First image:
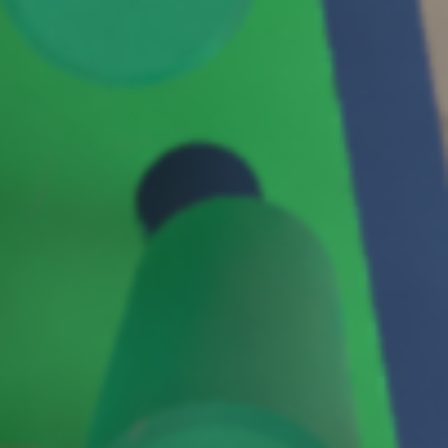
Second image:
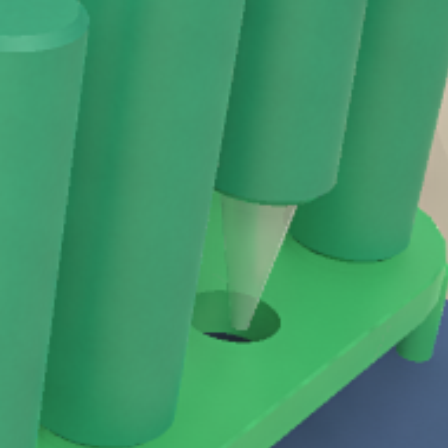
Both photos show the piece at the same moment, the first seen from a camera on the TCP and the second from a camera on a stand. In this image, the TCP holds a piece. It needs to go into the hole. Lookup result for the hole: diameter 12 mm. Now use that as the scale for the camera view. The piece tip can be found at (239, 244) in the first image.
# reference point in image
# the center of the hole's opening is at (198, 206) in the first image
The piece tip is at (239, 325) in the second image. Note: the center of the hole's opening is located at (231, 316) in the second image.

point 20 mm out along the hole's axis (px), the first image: (200, 259)
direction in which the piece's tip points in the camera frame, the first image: [-0.03, 0.00, 1.00]
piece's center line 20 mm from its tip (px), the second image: (262, 172)
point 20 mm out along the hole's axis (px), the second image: (258, 169)
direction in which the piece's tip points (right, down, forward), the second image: [-0.11, 0.84, 0.53]
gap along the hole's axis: 1.7 mm
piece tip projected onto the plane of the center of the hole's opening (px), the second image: (237, 337)
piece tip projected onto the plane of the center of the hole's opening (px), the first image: (238, 240)
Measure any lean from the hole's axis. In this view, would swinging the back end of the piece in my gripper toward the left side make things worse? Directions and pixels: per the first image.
Yes
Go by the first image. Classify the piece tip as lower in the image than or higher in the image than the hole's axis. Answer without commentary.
lower
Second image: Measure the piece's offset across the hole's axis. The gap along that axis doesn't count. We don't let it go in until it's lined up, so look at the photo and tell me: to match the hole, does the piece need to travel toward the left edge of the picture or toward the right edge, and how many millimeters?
Toward the left edge, 1.1 mm
